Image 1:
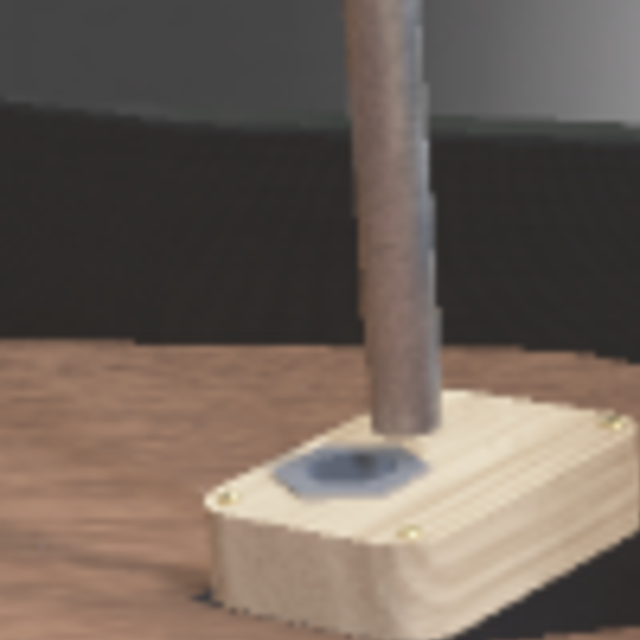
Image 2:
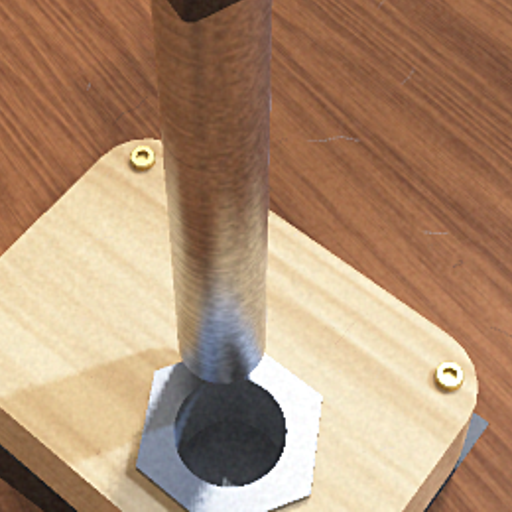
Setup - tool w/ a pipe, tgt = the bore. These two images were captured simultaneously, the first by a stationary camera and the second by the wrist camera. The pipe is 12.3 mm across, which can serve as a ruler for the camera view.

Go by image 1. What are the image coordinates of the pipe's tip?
x=406, y=426
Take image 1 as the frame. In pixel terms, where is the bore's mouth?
x=350, y=468
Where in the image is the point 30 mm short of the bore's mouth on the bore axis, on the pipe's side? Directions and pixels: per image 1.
x=337, y=308
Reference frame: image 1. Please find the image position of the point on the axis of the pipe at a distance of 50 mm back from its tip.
x=390, y=152
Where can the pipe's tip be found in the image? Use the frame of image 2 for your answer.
x=221, y=341
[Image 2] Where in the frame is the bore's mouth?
x=230, y=430
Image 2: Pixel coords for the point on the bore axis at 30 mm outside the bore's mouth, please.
x=229, y=332
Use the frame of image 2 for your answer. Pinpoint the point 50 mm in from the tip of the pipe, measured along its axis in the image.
x=215, y=139
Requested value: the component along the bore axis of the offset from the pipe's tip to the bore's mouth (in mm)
6.6 mm
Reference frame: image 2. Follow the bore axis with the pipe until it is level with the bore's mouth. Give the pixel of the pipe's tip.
x=222, y=362
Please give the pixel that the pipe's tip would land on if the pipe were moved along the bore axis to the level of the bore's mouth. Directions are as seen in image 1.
x=409, y=461
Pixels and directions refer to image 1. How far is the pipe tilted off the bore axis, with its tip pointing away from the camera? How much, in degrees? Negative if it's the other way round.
-0.4
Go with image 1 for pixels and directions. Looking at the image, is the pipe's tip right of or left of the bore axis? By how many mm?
right, 10.0 mm
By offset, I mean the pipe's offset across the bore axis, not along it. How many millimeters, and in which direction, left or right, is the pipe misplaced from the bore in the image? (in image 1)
10.0 mm, right
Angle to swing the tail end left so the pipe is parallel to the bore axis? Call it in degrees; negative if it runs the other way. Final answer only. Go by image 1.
0.7
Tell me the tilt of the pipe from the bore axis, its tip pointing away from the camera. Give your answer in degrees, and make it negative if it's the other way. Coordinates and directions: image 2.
-0.7
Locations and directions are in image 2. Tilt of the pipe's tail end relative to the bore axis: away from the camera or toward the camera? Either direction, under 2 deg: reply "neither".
neither
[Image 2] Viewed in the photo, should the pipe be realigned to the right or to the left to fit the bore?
Right
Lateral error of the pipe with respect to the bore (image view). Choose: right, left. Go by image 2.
Left
